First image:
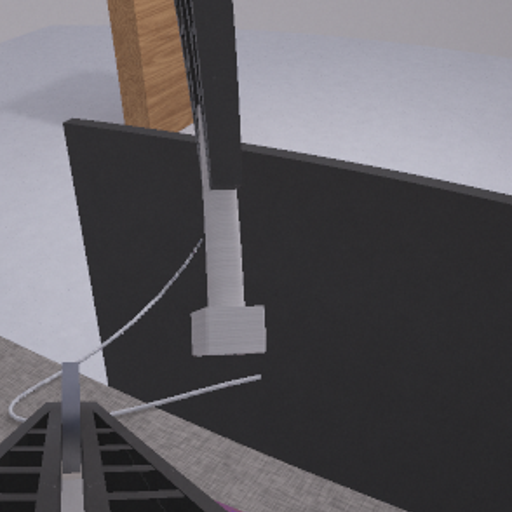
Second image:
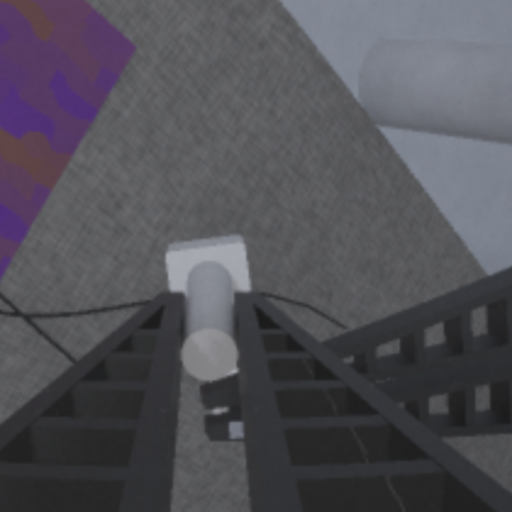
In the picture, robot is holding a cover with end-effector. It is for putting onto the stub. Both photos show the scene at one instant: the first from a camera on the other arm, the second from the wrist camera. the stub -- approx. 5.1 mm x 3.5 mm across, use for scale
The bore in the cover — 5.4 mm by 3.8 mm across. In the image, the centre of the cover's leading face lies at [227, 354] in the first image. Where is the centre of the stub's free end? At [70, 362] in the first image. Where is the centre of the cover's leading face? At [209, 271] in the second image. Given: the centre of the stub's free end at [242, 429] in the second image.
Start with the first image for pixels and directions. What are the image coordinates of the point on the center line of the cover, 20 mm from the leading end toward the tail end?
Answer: [223, 259]
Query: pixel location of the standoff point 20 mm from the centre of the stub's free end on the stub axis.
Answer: [69, 262]
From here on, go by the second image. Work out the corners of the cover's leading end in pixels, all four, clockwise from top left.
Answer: [167, 243], [242, 233], [250, 298], [176, 308]
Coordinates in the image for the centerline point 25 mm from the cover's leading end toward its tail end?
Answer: [209, 301]
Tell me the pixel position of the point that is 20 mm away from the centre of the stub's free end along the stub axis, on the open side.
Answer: [246, 470]
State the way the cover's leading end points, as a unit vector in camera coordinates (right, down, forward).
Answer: [-0.01, -0.02, 1.00]
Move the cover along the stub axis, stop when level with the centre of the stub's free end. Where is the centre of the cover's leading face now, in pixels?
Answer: [209, 270]
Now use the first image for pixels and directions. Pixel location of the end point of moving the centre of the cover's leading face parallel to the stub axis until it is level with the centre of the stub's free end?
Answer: [228, 357]
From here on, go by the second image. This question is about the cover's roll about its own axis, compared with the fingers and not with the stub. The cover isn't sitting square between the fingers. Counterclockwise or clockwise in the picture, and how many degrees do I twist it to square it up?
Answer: Clockwise, 7°
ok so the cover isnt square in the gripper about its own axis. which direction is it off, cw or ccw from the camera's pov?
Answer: ccw
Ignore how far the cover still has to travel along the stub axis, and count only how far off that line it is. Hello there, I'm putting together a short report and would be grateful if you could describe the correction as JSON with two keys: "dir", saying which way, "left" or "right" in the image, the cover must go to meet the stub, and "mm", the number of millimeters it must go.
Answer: {"dir": "right", "mm": 4}
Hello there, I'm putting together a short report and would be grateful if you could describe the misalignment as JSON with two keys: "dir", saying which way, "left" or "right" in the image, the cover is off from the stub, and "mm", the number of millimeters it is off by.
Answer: {"dir": "left", "mm": 4}
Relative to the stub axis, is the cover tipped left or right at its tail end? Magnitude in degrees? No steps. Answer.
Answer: 0°
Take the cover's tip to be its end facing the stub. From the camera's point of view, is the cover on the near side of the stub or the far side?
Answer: The near side.
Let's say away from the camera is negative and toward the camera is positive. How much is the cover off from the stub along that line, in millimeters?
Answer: +33 mm
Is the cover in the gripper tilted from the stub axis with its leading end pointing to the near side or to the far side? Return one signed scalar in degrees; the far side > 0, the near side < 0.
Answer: 0
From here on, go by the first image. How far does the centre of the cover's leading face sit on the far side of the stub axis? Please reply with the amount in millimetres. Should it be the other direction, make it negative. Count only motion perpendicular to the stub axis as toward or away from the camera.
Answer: 7
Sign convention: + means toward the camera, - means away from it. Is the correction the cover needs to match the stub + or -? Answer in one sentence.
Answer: The correction is +.
